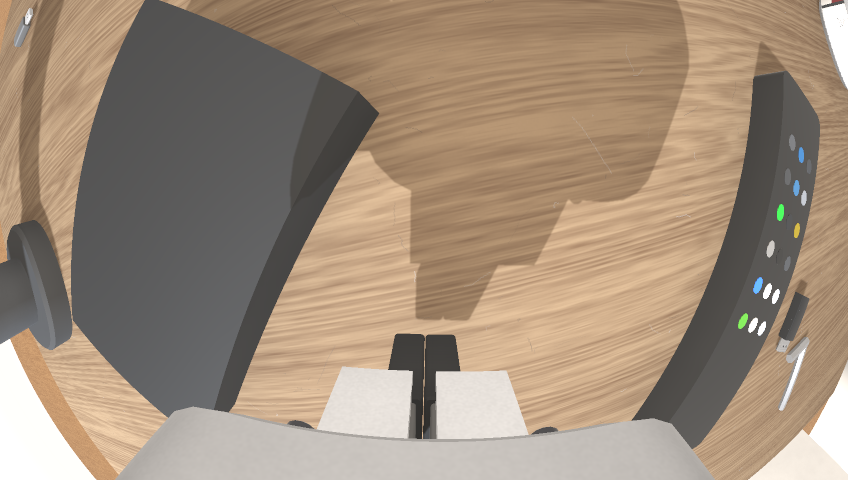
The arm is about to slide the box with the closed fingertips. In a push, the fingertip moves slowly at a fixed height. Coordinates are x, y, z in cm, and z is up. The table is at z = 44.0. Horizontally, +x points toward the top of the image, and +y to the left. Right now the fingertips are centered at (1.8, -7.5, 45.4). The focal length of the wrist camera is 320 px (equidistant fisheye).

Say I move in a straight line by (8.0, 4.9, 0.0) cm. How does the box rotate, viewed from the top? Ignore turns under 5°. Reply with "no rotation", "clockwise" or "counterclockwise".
counterclockwise

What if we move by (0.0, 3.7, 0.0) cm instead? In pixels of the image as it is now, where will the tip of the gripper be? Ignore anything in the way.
(305, 350)

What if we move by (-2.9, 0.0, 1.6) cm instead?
(423, 460)

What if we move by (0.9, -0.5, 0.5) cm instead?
(441, 341)
